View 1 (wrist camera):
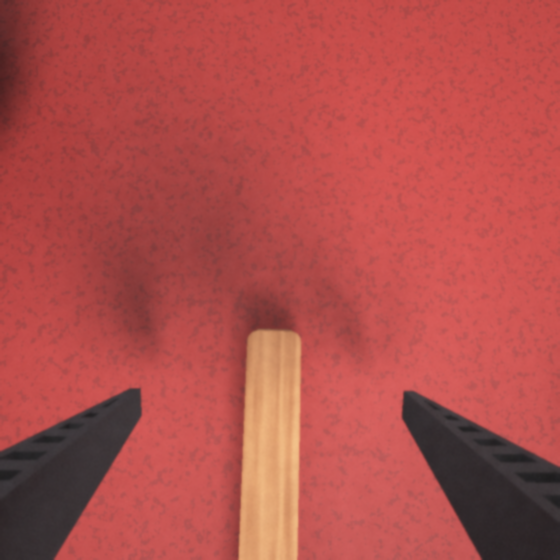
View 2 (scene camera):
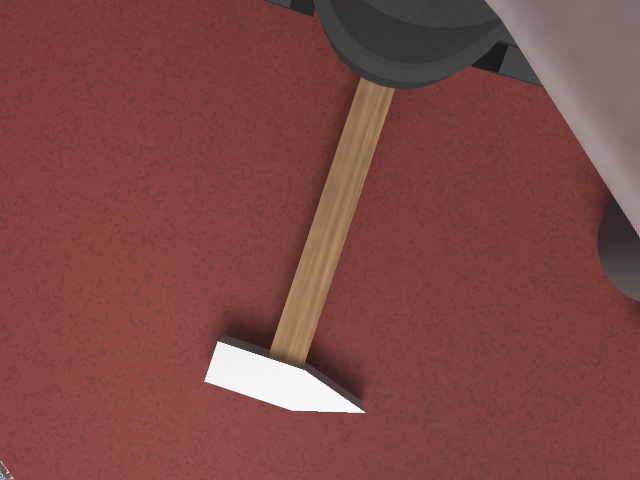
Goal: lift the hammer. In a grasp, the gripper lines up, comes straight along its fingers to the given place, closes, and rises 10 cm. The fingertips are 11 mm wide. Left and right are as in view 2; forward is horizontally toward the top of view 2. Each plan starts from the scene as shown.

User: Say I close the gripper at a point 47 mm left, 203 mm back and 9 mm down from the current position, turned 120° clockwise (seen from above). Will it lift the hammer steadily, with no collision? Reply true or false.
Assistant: true

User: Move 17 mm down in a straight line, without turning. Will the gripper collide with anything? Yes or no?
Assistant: No

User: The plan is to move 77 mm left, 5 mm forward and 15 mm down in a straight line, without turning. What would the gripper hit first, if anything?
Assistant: The hammer
